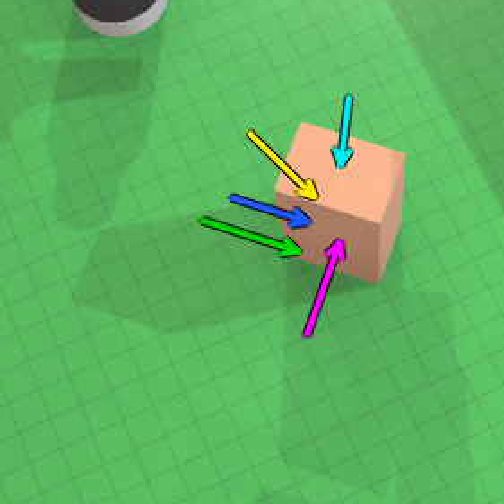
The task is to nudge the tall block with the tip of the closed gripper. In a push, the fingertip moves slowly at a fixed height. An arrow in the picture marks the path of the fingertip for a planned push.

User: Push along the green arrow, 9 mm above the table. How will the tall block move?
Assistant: It slides, and turns counterclockwise by about 15° (seen from above).
